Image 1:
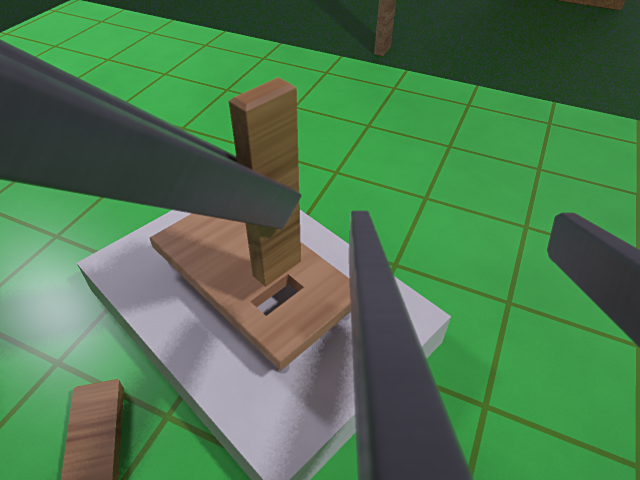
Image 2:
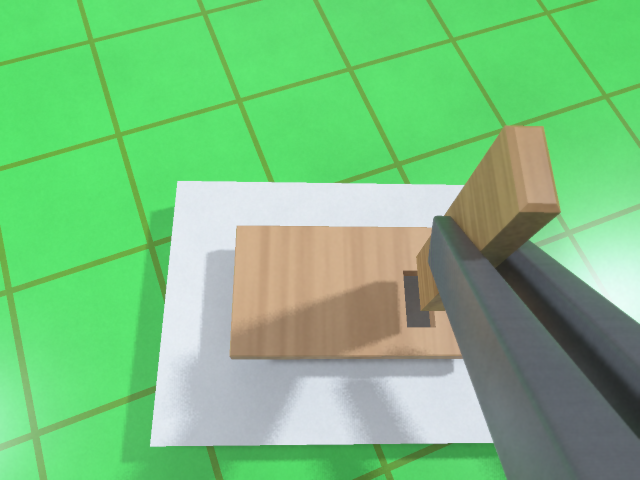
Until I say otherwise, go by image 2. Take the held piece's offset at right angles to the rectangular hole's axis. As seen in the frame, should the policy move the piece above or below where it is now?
Below
